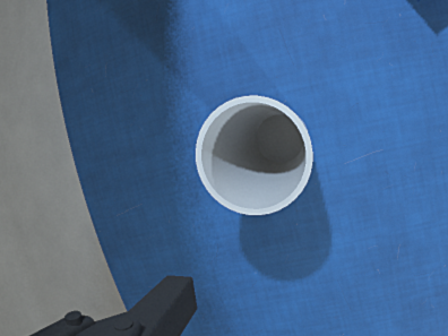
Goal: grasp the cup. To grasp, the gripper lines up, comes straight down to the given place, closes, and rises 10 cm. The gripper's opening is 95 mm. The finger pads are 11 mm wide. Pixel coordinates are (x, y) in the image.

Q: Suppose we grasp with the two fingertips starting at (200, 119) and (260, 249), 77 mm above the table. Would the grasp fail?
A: Yes.
